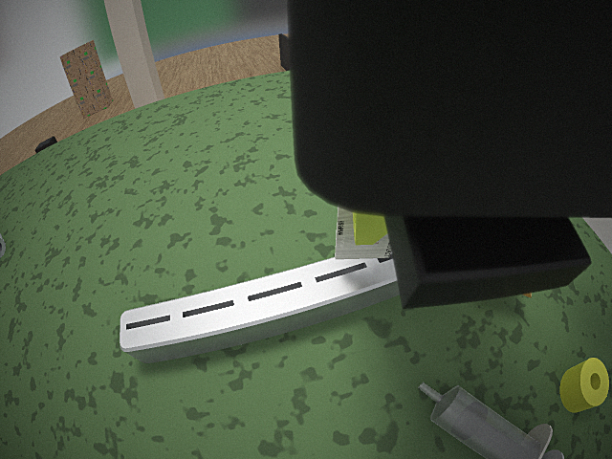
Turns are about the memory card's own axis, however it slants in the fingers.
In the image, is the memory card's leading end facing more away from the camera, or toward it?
away
